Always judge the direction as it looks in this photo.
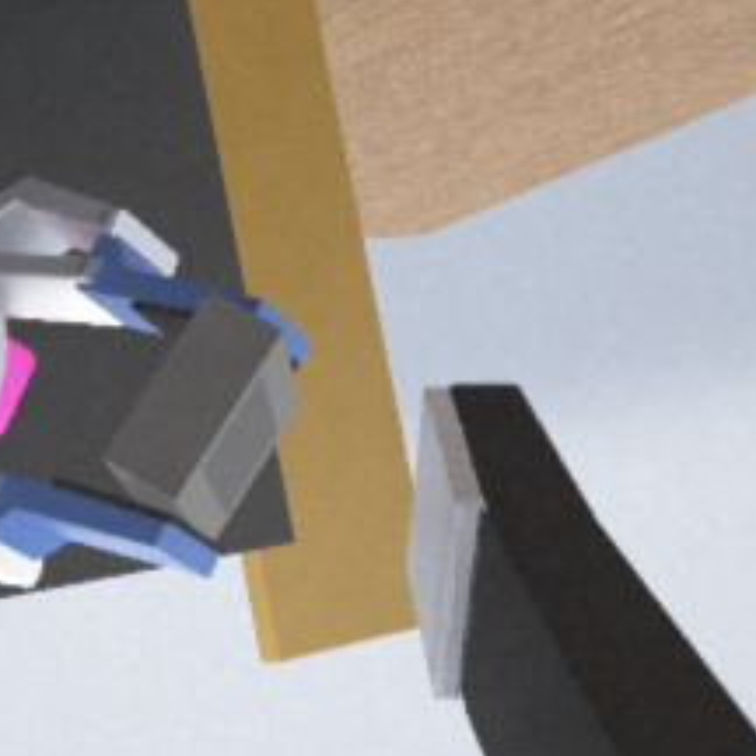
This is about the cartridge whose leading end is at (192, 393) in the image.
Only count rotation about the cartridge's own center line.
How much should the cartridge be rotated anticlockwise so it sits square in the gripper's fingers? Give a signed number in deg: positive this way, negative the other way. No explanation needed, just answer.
9
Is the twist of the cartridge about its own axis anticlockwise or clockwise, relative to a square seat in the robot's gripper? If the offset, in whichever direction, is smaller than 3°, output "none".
Clockwise
